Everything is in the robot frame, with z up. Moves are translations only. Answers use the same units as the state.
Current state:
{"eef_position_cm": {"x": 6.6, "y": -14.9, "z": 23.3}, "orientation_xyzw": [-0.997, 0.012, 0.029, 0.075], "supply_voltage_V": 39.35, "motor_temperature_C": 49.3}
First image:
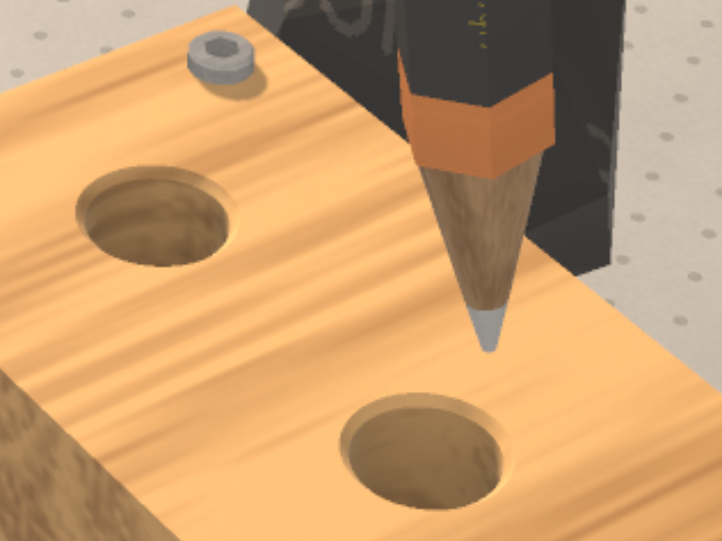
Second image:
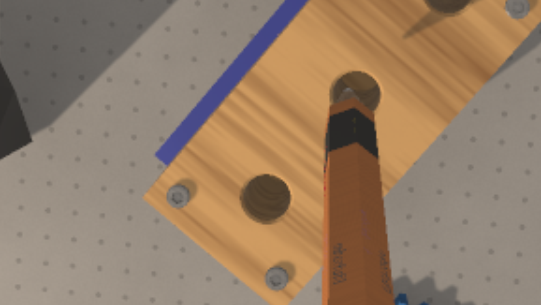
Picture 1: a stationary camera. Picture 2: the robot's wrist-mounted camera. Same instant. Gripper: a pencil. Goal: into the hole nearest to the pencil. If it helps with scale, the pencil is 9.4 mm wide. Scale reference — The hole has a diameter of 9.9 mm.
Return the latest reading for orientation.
[-0.997, 0.012, 0.029, 0.075]
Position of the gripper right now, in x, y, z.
{"x": 6.6, "y": -14.9, "z": 23.3}
